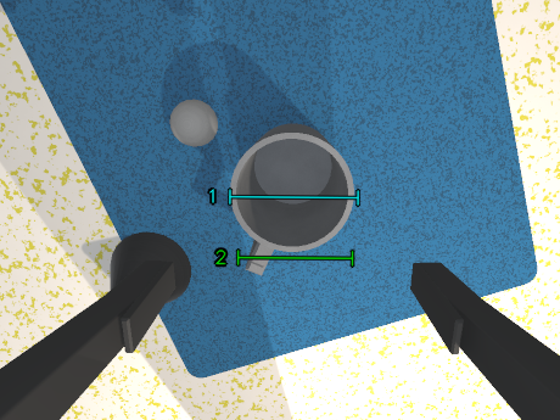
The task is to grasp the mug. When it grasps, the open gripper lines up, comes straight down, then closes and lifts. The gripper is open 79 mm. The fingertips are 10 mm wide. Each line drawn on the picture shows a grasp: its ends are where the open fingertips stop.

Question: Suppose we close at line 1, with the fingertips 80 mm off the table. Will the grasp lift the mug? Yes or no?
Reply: Yes
